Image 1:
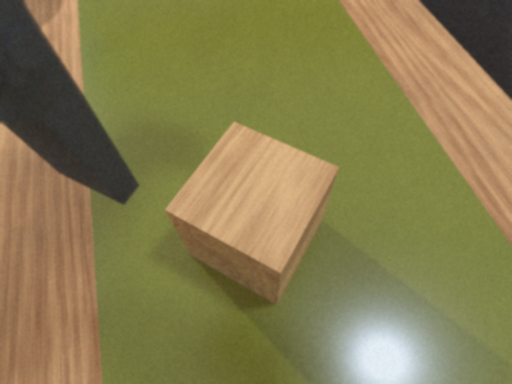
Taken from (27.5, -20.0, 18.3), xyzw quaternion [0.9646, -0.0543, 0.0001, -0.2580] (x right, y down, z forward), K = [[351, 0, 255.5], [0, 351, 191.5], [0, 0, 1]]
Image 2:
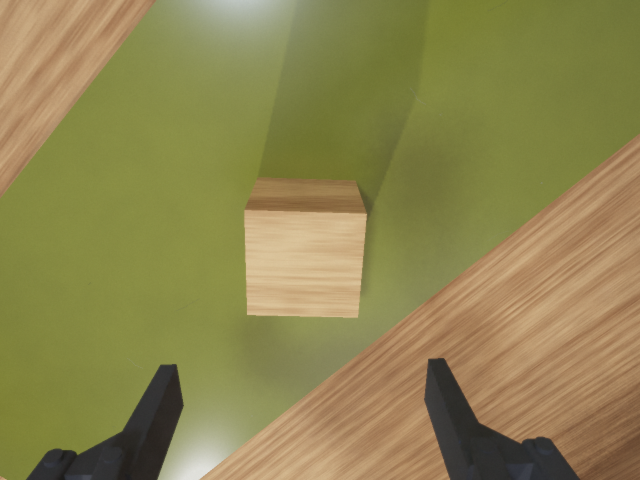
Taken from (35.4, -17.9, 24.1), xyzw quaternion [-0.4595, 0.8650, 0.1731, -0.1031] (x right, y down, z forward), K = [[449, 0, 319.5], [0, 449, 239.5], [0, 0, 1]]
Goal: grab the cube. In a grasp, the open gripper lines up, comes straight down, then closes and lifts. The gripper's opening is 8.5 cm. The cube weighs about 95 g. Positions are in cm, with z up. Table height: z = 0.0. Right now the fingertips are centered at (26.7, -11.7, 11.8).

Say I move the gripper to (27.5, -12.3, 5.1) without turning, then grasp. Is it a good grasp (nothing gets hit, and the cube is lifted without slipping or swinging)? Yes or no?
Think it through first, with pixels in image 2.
Open fingertips: (216, 272) and (395, 269)
Their height above the table: 5.1 cm
Way in: clear.
The fingers overlap it by 0.3 cm from their tips.
Width at the pads: 5.4 cm
Once gripped, the pads press on it head-on.
Weight: about 95 g
Center of mass: (304, 243), 0.4 cm horizontally from the middle of where it's gripped
The pads can hold that.
Answer: Yes
